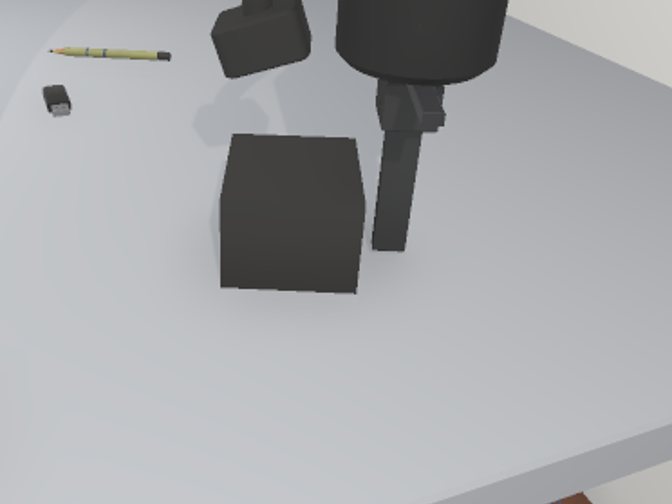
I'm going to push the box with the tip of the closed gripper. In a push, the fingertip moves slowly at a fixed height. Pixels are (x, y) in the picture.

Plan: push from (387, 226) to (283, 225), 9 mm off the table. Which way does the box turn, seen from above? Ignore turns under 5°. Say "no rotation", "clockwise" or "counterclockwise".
counterclockwise
